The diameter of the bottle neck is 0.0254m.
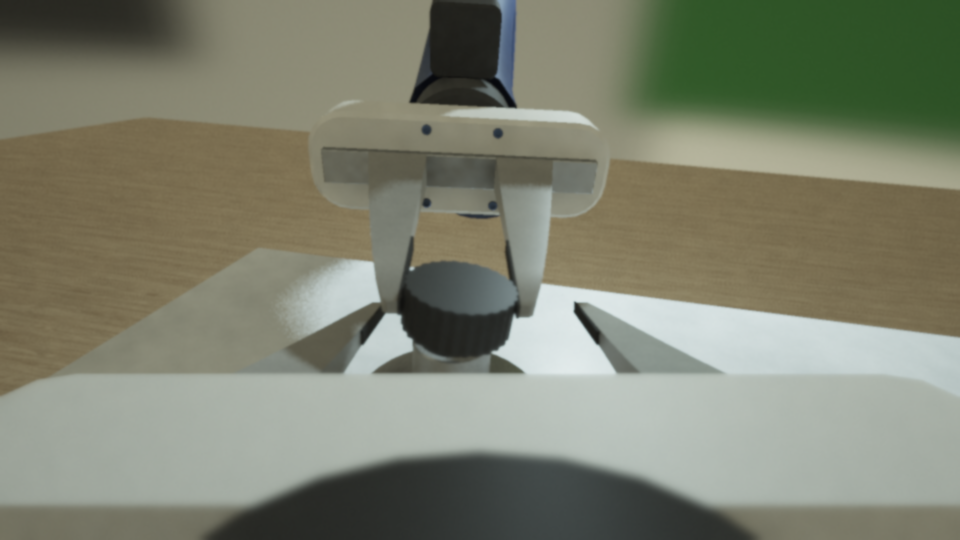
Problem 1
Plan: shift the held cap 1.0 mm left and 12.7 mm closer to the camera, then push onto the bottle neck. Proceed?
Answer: Not yet. That move goes the wrong way. Tilt the held cap's top 6° left, pivoting on its bottom. Move the held cap 1.0 mm left and 12.7 mm farther from the camera. Then push it straight on.

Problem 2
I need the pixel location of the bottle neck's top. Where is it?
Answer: [452, 338]

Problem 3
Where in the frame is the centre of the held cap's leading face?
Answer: [455, 324]

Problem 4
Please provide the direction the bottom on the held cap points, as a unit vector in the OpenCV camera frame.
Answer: [-0.16, 0.90, 0.42]

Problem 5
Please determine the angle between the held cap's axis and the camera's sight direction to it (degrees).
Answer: 58°

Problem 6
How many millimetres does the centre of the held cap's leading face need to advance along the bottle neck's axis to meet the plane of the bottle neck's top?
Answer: 13.2 mm

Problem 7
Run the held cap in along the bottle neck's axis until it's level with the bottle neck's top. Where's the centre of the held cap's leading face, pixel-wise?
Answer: [454, 362]
